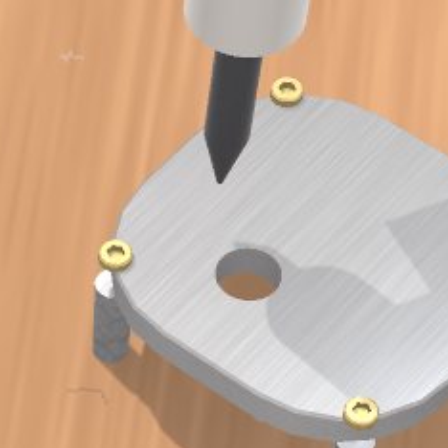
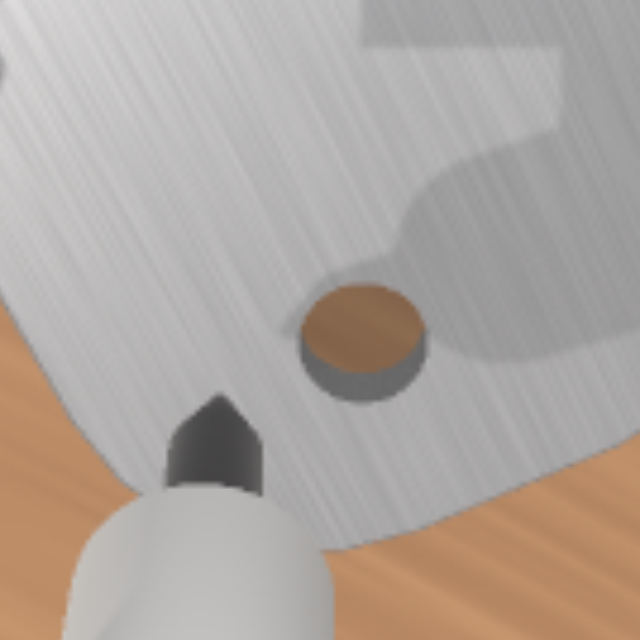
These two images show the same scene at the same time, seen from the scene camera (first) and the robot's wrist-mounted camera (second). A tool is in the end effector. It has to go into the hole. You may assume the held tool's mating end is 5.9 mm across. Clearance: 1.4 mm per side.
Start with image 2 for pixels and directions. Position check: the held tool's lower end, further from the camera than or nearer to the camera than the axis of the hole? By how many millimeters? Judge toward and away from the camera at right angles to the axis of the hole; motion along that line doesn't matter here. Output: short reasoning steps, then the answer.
Image 2: tip at (220,399), hole at (363,344)
Image 1: tip at (219,181), hole at (248,274)
Let g be the gap along the axis, d the offset away from image 2's camera, and s the offset to the right in image 2
s ≈ -9.2 mm
In image 2 it looks 3.2 mm out along the axis: 0.4 g + 0.91 d + 0.06 s = 3.2
In image 1 it looks 11.3 mm out along the axis: 0.64 g - 0.39 d - 0.66 s = 11.3
Solving: g = 8.4 mm, d = 0.4 mm
Answer: 0.4 mm further
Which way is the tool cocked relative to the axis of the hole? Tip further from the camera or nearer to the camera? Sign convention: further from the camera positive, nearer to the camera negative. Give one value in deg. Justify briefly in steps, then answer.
Tip at (220,399)
30 mm back along its center line: (202,613)
If it were straight, that would be at (202,631)
The difference has a component of 17.6 px nearer to the camera
At about 15.99 px/mm, that's 17.6 / 15.99 = 1.1 mm
Its tail end leans asin(1.1 / 30) = 2° that way, so its tip points further from the camera
Answer: 2
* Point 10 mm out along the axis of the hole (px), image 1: (254,223)
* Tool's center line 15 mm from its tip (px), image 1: (232,97)
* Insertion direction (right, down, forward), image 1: [0.01, 0.49, 0.87]
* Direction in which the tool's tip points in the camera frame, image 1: [-0.02, 0.50, 0.87]
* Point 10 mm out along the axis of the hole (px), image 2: (365,407)
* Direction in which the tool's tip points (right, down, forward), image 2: [0.00, -0.48, 0.88]
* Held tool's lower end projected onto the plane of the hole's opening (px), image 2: (224,346)
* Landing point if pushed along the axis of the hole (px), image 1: (215,224)
